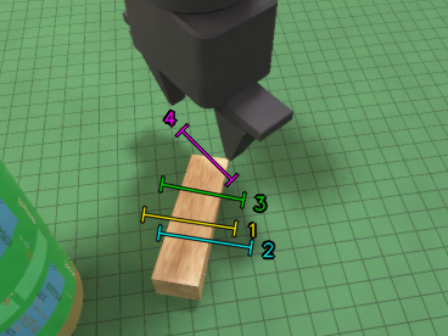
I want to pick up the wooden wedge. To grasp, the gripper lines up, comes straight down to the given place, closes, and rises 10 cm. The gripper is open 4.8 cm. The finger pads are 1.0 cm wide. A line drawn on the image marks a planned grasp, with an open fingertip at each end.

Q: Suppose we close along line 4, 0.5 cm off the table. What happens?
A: A finger catches its edge, and pushes it aside.
